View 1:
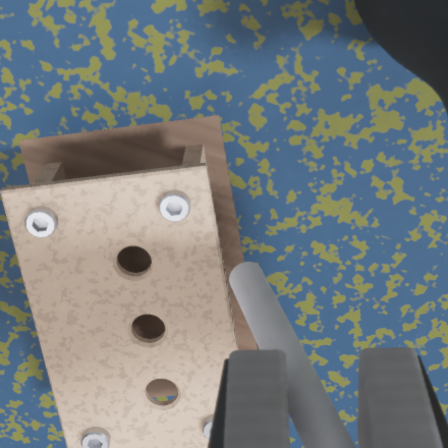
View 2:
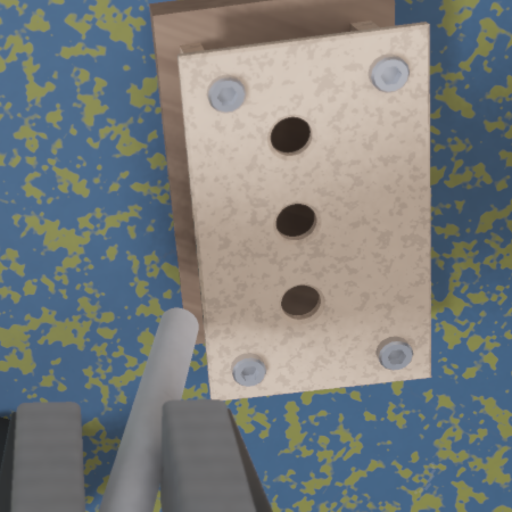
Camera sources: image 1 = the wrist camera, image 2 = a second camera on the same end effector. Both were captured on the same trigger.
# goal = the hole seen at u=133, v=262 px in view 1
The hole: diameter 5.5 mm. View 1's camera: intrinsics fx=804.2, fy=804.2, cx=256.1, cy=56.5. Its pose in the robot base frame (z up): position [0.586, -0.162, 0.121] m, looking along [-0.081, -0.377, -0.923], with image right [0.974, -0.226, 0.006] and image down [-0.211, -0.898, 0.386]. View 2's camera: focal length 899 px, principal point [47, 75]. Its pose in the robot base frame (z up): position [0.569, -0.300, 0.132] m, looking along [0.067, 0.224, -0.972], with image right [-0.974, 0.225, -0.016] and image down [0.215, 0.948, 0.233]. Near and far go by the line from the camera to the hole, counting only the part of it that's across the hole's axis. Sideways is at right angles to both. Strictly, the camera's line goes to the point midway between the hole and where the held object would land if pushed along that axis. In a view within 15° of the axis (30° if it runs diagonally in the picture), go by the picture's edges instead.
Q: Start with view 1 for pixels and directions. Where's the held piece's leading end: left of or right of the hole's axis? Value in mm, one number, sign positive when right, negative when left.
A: +17

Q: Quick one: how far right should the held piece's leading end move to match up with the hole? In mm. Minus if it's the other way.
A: -17

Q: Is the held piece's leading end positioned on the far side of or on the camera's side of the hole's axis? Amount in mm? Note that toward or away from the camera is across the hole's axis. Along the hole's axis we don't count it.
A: camera's side, 3 mm

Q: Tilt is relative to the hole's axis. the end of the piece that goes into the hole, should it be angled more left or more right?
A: right
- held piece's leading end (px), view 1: [245, 275]
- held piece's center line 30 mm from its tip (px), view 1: [314, 416]
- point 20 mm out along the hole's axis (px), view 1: [110, 346]
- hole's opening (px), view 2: [301, 304]
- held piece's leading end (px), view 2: [179, 323]
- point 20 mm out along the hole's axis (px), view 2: [346, 398]
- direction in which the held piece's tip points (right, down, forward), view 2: [0.29, -0.30, 0.91]
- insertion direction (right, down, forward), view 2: [0.00, -0.31, 0.95]
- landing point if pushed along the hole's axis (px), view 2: [175, 306]
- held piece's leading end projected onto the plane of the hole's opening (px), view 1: [245, 260]
